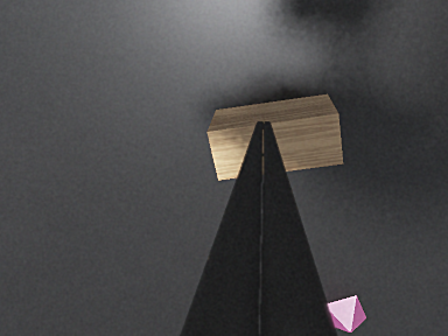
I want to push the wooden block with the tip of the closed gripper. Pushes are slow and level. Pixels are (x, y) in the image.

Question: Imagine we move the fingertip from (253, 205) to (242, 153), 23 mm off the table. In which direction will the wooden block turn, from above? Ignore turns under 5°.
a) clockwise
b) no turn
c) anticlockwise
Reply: a
